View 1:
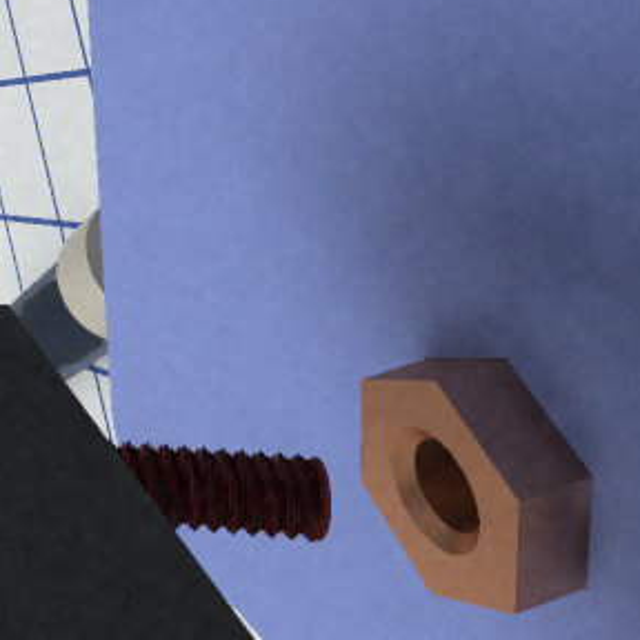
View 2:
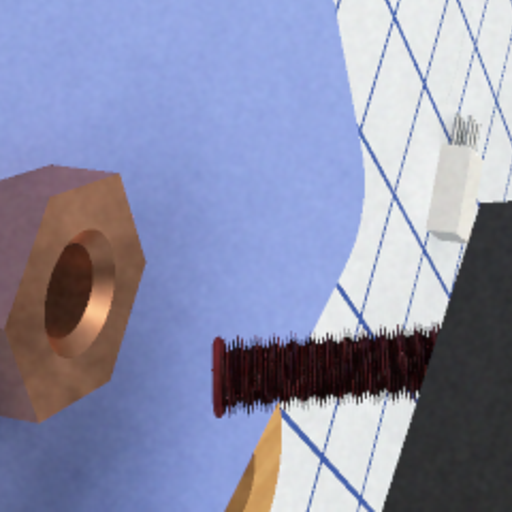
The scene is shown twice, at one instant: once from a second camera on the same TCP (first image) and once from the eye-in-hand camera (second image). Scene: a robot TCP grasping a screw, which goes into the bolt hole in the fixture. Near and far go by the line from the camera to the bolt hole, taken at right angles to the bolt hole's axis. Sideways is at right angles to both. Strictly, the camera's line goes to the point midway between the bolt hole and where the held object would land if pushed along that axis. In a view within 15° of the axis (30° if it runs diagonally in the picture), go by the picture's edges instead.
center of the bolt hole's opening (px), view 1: [433, 490]
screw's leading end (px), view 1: [320, 498]
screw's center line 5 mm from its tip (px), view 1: [235, 491]
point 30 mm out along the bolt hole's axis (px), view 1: [0, 637]
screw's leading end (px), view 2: [214, 377]
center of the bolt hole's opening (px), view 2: [81, 292]
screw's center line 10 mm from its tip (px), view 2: [374, 365]
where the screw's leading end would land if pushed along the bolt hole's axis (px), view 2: [82, 354]
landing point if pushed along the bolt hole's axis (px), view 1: [453, 454]
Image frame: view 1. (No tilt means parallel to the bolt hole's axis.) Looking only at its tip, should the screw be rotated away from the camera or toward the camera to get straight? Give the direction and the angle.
Away from the camera, 12°
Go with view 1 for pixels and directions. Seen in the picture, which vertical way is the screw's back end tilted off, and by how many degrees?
Up, 22°
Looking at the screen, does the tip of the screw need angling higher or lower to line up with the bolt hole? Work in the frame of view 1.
Higher
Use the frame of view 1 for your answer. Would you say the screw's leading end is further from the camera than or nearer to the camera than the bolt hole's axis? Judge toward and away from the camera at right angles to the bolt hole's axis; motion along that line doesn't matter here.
nearer
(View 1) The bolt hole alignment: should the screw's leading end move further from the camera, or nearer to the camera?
further
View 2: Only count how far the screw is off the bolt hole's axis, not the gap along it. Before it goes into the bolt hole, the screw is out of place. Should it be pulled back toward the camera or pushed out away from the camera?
Pulled back
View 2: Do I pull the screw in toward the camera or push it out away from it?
Pull it in toward the camera, 2 mm.
